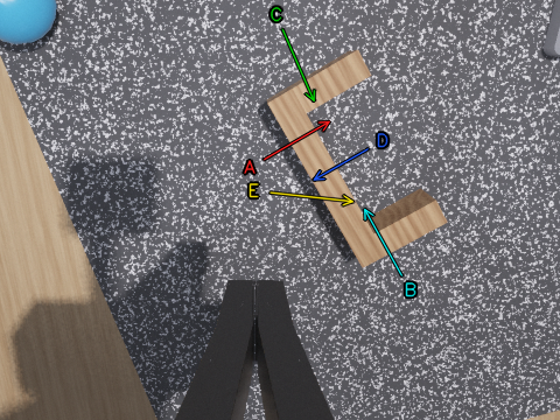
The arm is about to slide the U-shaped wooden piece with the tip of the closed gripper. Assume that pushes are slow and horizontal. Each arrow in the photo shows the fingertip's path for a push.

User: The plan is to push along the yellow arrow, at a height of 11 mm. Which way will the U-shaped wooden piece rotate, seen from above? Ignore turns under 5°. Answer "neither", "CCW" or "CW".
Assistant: CCW
